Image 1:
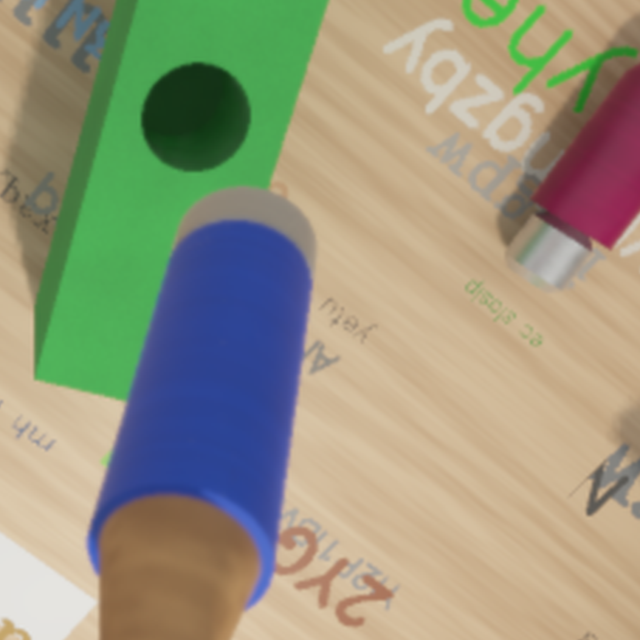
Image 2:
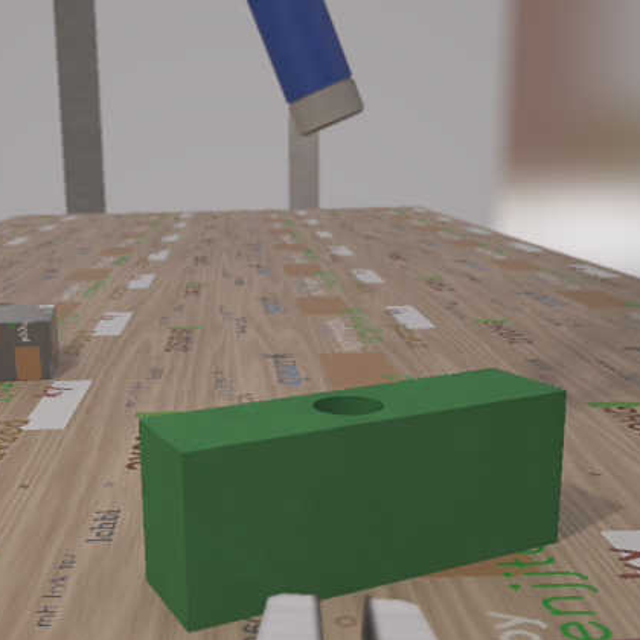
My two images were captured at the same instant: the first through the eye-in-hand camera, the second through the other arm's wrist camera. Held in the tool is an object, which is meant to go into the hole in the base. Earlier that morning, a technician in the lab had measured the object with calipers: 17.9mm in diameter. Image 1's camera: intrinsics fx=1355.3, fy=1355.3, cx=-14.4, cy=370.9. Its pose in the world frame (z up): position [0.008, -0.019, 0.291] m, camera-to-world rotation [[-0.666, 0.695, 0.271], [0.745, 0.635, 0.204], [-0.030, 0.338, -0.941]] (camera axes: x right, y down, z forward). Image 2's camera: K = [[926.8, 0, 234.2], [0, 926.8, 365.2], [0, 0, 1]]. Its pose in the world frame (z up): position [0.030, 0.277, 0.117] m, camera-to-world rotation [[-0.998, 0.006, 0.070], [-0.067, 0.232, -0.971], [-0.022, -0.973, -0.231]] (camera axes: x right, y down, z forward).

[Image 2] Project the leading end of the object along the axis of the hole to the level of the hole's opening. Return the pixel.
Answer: (332,406)
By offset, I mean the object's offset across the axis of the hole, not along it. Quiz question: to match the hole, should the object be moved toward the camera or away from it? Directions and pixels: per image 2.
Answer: Away from it
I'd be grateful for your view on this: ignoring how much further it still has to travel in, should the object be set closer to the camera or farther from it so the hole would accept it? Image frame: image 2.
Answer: farther
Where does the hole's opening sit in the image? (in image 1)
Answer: (195,118)
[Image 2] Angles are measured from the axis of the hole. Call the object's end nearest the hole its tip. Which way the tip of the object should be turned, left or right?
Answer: It should be turned to the left.
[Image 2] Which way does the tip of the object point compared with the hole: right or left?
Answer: Right
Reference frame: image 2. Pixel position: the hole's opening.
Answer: (348,405)
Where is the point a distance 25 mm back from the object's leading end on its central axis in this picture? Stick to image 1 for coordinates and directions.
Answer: (222,356)
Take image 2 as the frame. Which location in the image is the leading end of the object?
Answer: (333,124)
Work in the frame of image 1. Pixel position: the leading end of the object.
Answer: (246,244)
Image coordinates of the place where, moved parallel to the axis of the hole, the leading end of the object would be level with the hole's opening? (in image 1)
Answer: (183,140)
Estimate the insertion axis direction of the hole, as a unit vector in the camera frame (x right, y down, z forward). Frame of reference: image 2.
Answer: [0.02, 0.97, 0.23]
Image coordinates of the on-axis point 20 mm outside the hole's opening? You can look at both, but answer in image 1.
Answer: (209,137)
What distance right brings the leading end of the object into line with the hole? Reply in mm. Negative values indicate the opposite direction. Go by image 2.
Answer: 4
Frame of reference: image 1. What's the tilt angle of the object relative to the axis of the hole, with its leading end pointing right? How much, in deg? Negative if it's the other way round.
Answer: 13
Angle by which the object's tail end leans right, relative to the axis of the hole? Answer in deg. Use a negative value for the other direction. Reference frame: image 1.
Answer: -13
